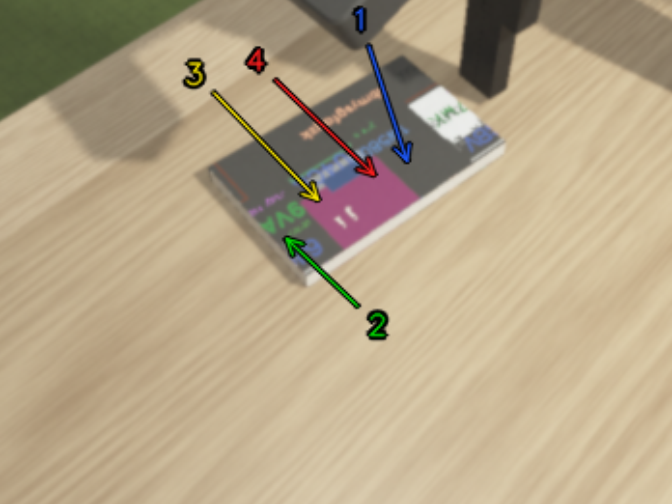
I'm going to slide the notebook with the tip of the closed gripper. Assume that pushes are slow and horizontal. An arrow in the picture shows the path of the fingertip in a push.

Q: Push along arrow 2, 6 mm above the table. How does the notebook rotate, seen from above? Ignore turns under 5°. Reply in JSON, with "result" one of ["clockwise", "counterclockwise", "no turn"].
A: {"result": "clockwise"}
